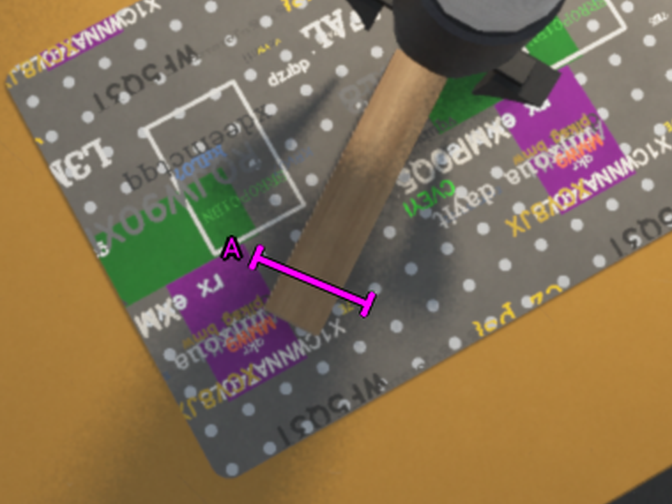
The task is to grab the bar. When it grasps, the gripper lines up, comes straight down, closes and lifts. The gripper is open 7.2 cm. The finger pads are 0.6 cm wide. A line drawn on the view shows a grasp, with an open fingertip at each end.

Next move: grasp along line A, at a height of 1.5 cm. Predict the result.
It's held firmly, and lifts cleanly.
